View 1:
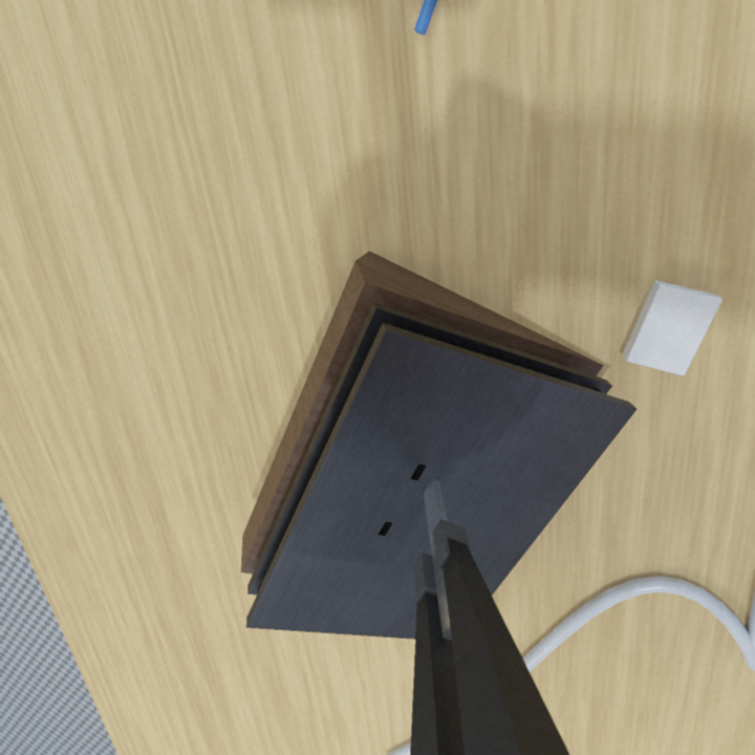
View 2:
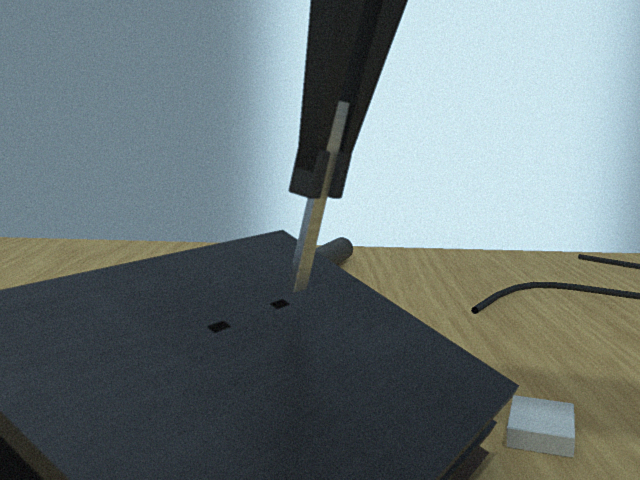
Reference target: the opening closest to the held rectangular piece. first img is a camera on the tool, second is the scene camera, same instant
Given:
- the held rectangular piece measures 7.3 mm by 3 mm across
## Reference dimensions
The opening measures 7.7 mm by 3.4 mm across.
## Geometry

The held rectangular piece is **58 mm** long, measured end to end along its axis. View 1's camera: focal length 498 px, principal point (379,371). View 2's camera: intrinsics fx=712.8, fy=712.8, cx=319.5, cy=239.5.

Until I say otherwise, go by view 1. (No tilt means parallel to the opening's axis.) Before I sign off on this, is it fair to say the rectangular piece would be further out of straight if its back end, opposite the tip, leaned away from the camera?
No
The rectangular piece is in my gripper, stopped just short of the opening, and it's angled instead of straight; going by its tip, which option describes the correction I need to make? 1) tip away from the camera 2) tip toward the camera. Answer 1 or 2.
2
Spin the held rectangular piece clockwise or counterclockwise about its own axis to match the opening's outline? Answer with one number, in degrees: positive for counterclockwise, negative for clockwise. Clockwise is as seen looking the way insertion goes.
1
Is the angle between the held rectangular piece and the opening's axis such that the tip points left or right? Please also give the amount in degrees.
Right, 7°
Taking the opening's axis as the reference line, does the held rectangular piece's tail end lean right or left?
Left
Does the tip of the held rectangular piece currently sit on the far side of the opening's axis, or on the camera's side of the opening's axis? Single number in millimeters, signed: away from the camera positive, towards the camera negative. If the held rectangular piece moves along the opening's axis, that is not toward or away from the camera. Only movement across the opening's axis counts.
1.9
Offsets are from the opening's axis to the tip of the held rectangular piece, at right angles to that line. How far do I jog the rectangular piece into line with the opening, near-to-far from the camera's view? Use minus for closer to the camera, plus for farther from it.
-1.9 mm
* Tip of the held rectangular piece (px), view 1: (431,488)
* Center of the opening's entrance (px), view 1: (418,472)
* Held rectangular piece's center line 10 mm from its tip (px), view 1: (434,505)
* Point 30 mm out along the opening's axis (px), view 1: (442,538)
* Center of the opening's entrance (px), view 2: (279,304)
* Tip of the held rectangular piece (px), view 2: (296,289)
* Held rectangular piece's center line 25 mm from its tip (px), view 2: (314,210)
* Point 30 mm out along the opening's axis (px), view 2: (315,220)
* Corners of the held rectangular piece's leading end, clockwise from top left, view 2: (286,288), (298,286), (306,289), (294,292)
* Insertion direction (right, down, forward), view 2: [-0.38, 0.85, 0.36]
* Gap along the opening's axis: 7.5 mm
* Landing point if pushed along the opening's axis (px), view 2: (287,309)
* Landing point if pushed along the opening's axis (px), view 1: (425,473)
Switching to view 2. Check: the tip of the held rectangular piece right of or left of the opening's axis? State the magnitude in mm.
Right, 2.9 mm
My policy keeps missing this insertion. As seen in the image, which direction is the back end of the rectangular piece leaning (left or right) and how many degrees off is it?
Left, 10 degrees
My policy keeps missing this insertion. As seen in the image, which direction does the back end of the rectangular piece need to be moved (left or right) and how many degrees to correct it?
Right, 10 degrees
